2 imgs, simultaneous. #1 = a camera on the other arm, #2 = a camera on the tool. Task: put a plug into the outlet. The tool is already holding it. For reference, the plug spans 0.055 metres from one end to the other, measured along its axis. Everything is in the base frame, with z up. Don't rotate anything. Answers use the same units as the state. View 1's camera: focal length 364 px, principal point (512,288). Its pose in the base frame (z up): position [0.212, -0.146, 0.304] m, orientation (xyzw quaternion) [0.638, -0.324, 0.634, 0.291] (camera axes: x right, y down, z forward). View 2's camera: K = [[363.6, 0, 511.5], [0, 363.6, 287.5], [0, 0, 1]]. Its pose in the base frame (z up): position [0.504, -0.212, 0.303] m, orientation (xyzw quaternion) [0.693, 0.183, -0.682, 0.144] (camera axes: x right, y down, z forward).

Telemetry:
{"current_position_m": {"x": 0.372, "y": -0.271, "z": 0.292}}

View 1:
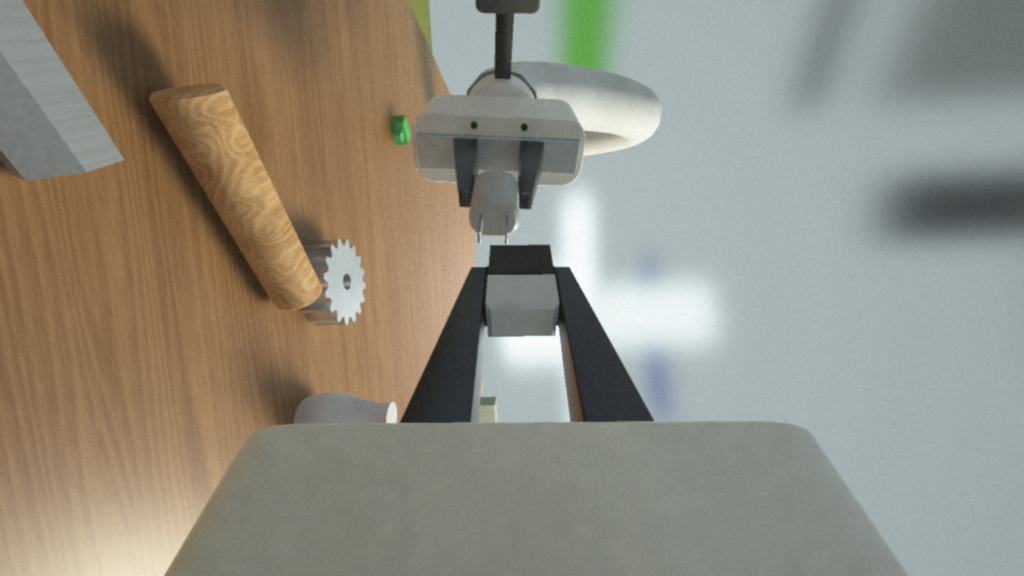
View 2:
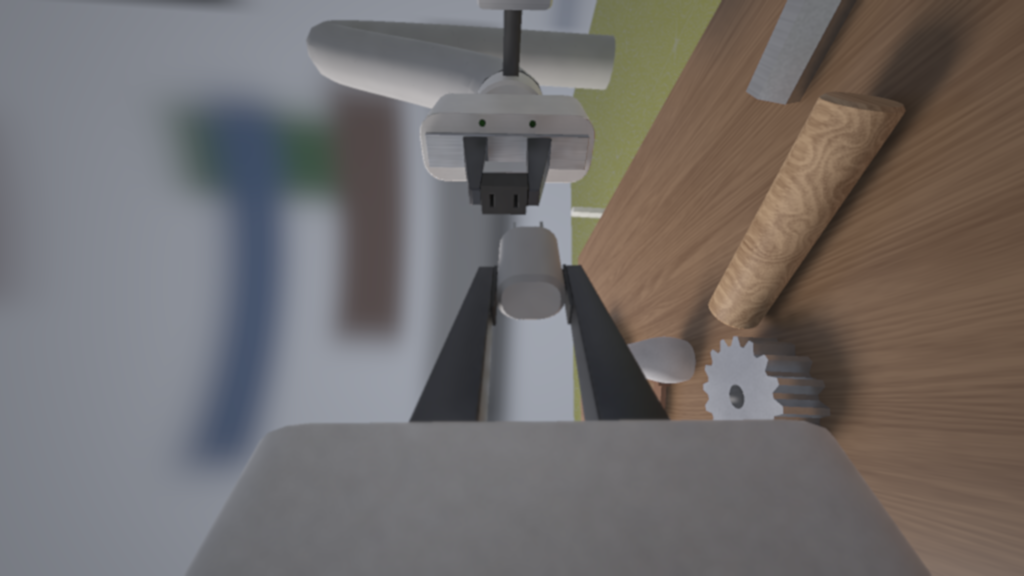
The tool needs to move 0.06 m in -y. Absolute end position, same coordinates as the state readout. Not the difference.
{"x": 0.372, "y": -0.331, "z": 0.292}
